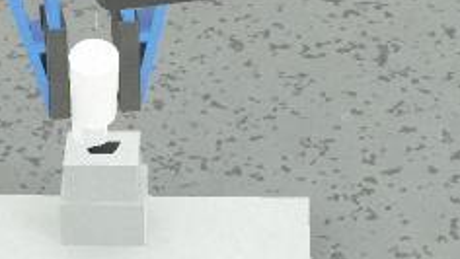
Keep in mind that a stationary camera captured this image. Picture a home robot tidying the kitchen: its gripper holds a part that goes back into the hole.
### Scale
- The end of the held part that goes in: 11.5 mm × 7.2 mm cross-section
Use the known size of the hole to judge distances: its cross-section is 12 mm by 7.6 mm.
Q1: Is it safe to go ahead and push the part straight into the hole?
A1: Not yet. Tilt the part's top 3° to the left and 18° away from the viewer, pivoting on its tip. Roll it 22° clockwise, as seen from its top. Shift the part 3.2 mm to the right and 9.5 mm away from the viewer. Then slide it straight in.
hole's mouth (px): (102, 147)
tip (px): (91, 138)
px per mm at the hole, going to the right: 3.1
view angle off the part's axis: 38°
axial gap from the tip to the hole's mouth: 10.3 mm
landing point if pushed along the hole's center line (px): (92, 164)
